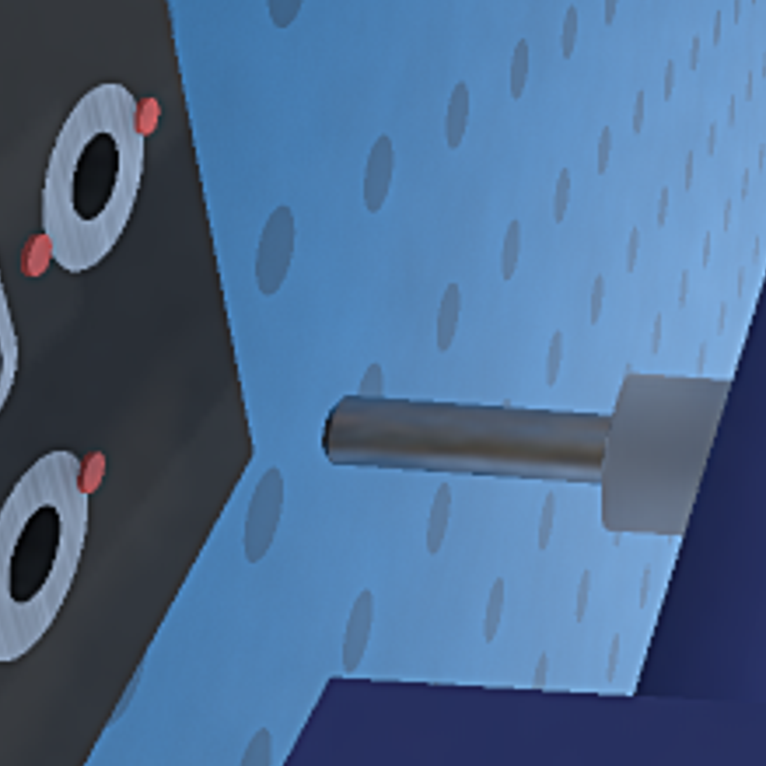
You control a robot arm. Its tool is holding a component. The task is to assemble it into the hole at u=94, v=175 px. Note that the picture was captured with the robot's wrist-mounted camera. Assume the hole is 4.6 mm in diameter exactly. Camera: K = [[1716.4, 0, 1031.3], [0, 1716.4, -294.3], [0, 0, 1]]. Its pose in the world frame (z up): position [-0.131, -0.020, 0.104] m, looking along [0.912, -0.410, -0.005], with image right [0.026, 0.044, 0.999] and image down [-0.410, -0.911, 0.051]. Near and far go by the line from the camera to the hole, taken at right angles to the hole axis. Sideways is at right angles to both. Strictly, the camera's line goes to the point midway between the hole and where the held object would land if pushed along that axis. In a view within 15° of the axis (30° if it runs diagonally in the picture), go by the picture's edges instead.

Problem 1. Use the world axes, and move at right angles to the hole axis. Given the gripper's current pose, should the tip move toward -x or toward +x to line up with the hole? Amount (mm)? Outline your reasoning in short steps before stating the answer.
Move toward the bottom of the picture ≈ -12.9 mm, along [-0.71, -0.71, 0.00]
Move away from the viewer ≈ -21.1 mm, along [0.71, -0.71, 0.00]
x: -12.9 × -0.71 + -21.1 × 0.71 = -5.8 mm
Answer: -x, 5.8 mm

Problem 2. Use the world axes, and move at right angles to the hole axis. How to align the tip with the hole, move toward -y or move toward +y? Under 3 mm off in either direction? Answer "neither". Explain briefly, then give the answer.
Move toward the bottom of the picture ≈ -12.9 mm, along [-0.71, -0.71, 0.00]
Move away from the viewer ≈ -21.1 mm, along [0.71, -0.71, 0.00]
y: -12.9 × -0.71 + -21.1 × -0.71 = 24.1 mm
Answer: +y

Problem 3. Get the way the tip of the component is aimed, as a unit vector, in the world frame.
[0.00, 0.02, -1.00]

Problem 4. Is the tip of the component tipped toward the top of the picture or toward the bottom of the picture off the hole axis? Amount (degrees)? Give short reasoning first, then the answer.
Tip at [331, 428]
20 mm back along its center line: [651, 452]
If it were straight, that would be at [651, 445]
The difference has a component of 7.1 px toward the bottom of the picture
At about 17.57 px/mm, that's 7.1 / 17.57 = 0.4 mm
Its back end leans asin(0.4 / 20) = 1° that way, so its tip points toward the top of the picture
Answer: up, 1°

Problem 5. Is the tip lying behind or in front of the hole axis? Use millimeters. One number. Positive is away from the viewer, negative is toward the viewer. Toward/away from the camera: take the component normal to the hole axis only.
+21.1

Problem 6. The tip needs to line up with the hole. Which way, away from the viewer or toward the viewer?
toward

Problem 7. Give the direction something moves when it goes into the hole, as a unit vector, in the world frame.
[0.00, 0.00, -1.00]

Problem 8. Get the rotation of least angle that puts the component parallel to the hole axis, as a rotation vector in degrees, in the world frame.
[-1, 0, 0]
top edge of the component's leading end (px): [336, 404]
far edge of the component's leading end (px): [339, 427]
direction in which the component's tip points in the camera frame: [-1.00, -0.07, 0.00]

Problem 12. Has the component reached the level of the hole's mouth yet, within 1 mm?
no
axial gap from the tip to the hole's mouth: 7.4 mm
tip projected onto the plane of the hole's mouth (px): [213, 422]
